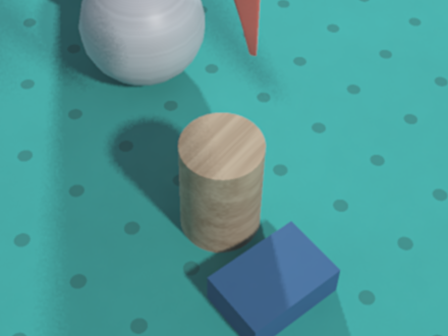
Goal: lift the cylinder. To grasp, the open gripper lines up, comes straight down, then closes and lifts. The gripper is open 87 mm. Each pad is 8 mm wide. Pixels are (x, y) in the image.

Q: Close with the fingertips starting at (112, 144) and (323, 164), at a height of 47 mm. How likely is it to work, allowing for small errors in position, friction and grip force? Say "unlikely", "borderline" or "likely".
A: likely
